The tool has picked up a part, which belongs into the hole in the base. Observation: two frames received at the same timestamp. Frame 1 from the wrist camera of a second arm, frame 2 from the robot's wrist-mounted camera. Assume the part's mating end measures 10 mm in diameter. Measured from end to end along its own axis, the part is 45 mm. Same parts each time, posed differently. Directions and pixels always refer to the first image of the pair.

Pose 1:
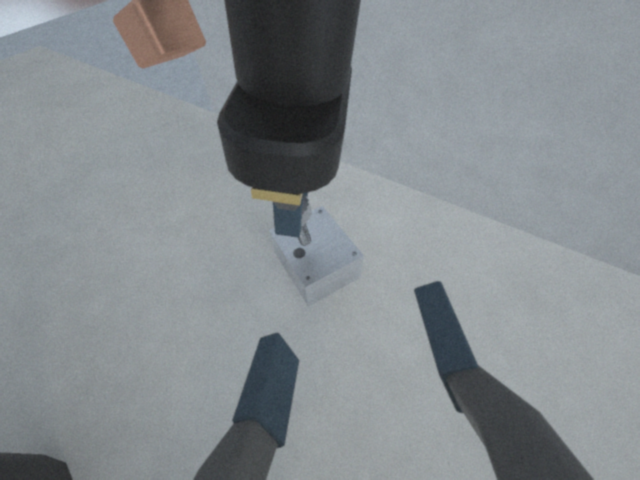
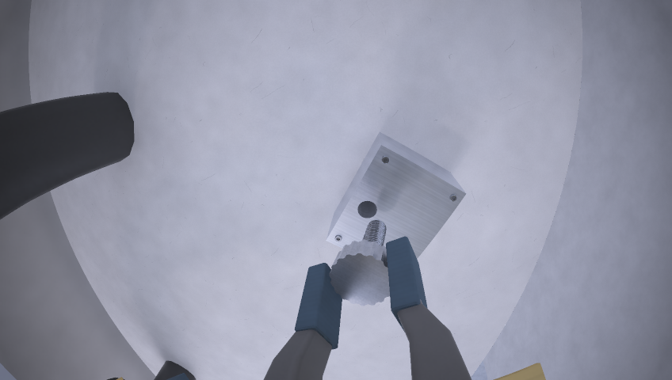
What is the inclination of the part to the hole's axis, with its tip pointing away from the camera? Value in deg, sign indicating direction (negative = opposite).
3
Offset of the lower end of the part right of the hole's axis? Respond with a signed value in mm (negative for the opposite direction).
6
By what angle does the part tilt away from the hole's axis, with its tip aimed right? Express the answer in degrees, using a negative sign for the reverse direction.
9
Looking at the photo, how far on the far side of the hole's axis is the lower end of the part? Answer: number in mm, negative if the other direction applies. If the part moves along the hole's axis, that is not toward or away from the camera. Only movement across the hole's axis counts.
2
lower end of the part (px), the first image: (305, 240)

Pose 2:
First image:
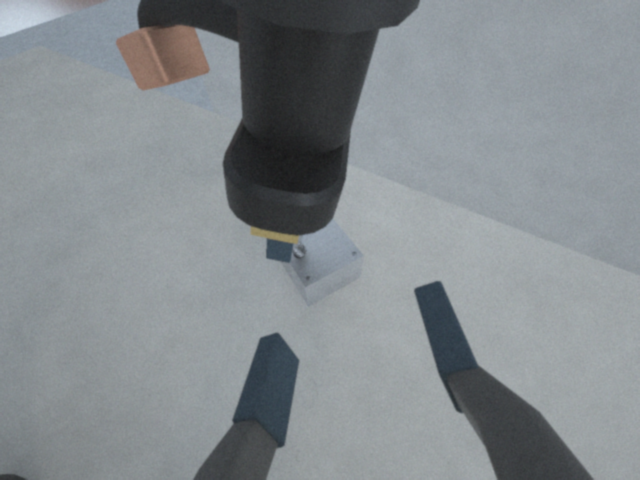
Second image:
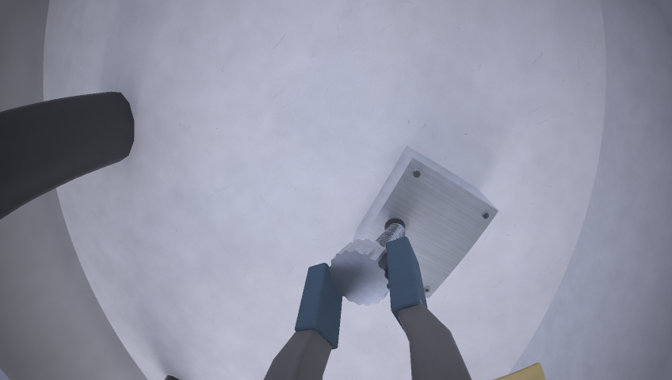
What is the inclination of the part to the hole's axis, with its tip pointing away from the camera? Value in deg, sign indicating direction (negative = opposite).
14
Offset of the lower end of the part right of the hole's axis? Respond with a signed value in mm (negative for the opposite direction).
2
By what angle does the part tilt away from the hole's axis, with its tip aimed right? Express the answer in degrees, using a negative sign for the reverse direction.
14
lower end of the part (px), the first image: (301, 251)

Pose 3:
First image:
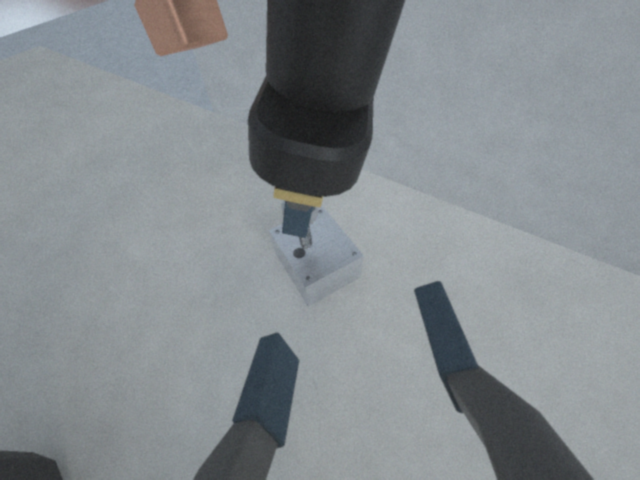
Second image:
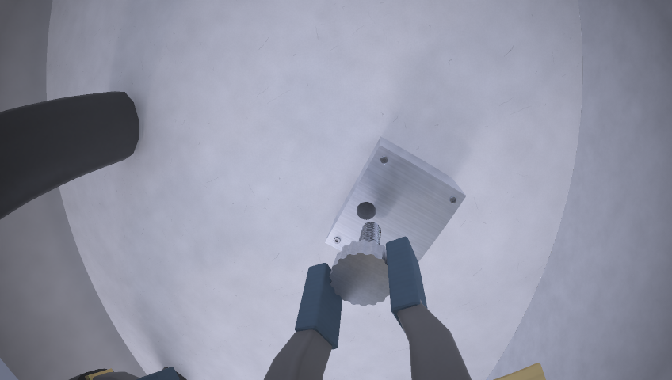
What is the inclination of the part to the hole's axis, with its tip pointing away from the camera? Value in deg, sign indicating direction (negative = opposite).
-1
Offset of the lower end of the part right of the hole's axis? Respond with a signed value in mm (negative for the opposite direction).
7
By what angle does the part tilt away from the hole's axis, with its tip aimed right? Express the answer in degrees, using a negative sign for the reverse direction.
2
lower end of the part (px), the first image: (306, 244)

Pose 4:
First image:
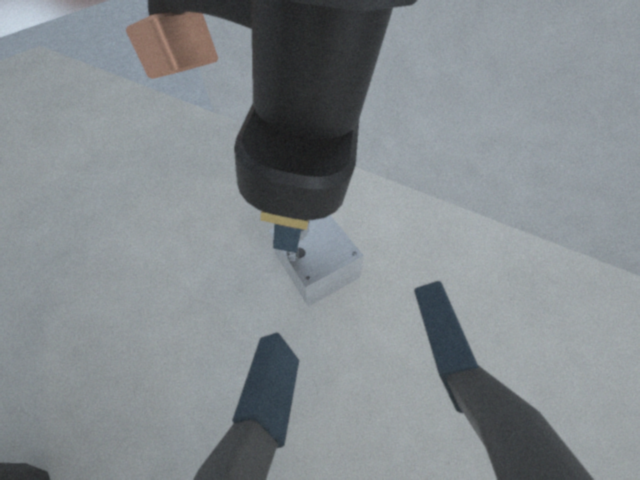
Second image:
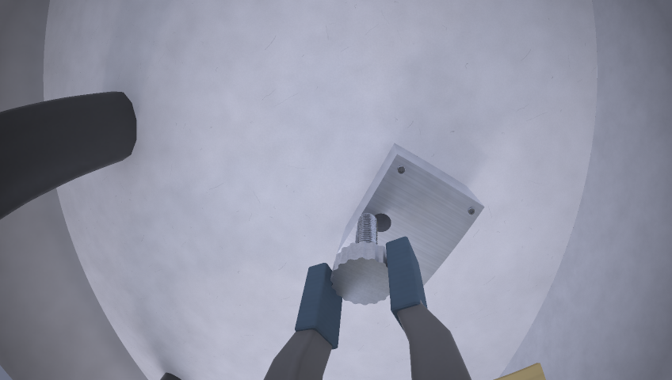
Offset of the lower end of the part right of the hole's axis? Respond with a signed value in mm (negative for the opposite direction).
-6
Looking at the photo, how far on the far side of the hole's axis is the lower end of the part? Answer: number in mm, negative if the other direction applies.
-4
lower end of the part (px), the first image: (292, 256)

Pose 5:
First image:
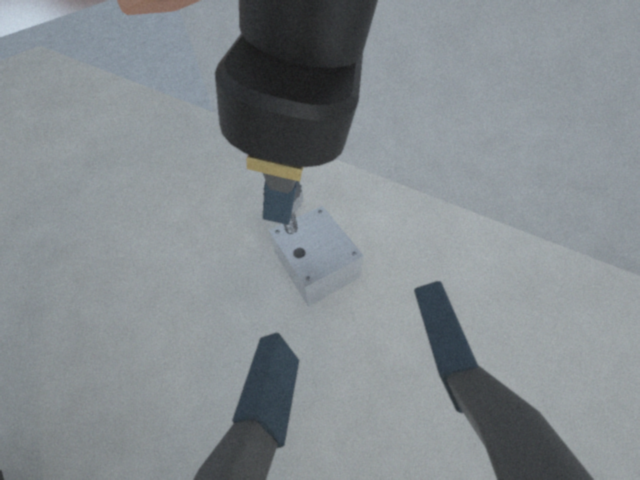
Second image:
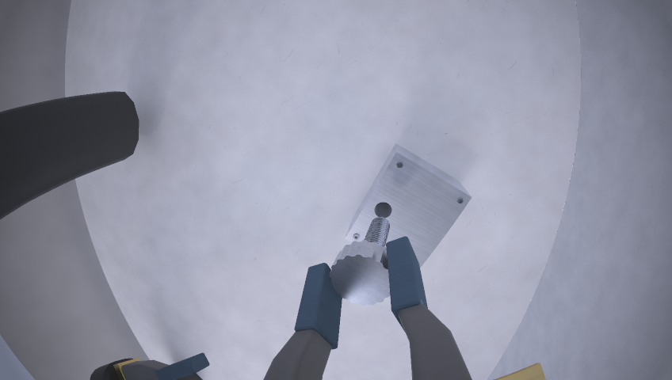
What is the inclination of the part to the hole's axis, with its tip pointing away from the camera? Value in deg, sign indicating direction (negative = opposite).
6
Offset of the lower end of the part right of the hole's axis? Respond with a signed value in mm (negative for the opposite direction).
-3
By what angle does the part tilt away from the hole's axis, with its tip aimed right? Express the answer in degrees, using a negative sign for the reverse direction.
2
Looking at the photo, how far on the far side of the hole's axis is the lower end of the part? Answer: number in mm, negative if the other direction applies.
2
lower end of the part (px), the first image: (291, 229)
